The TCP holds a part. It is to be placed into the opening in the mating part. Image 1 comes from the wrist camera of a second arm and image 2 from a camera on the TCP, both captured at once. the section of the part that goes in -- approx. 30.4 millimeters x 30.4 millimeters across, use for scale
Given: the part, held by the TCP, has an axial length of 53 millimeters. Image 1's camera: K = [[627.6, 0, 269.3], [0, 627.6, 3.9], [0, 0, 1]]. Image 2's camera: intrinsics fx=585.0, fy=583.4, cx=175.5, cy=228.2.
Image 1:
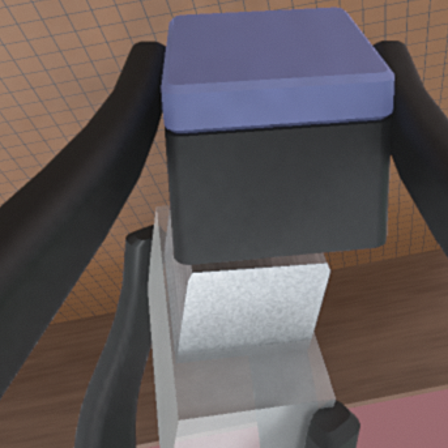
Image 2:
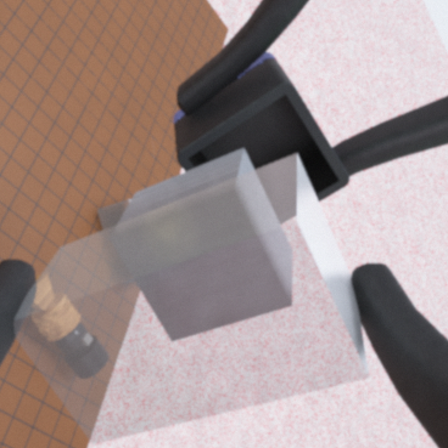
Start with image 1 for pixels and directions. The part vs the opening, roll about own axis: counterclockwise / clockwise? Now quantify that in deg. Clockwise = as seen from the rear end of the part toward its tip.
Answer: 8° clockwise
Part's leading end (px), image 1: (247, 217)
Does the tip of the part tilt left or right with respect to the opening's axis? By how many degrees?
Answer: 10° right
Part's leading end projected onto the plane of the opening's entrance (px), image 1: (245, 153)
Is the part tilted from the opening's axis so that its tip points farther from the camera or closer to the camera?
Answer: Closer
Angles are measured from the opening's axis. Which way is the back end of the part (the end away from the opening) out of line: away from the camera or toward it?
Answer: Away from the camera
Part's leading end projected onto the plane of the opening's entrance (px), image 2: (209, 190)
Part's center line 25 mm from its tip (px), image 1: (232, 295)
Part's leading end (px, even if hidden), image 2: (214, 218)
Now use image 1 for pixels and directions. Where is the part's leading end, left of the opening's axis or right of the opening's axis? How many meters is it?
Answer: 0.0050 m left
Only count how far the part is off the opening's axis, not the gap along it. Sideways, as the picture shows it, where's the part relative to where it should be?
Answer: Too far left
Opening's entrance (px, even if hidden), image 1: (271, 194)
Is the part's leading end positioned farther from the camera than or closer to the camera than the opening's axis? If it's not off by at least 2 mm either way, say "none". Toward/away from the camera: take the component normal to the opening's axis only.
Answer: Farther
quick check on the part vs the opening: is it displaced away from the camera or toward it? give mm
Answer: away from the camera, 15.6 mm
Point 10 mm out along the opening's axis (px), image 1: (271, 237)
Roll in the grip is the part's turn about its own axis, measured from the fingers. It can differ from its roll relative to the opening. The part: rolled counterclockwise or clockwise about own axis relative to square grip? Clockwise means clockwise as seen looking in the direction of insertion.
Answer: Counterclockwise
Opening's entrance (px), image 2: (265, 169)
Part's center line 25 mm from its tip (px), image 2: (201, 269)
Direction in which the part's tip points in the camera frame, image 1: [0.16, -0.90, -0.41]
